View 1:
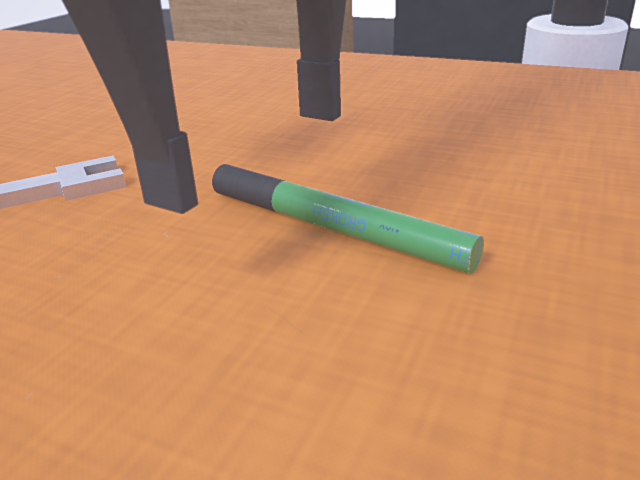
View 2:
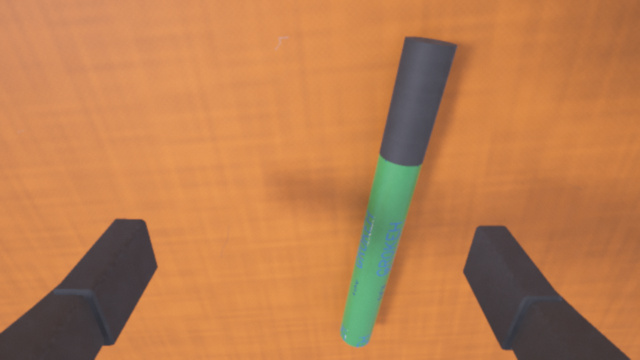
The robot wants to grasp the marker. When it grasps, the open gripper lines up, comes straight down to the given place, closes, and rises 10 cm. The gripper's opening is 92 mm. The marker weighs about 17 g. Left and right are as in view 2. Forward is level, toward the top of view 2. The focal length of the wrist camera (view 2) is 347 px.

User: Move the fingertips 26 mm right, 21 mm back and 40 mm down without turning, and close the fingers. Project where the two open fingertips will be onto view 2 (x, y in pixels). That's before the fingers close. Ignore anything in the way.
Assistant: (266, 221) and (483, 225)

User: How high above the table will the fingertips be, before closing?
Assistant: 5 mm

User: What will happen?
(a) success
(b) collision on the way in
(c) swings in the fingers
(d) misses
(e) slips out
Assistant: a
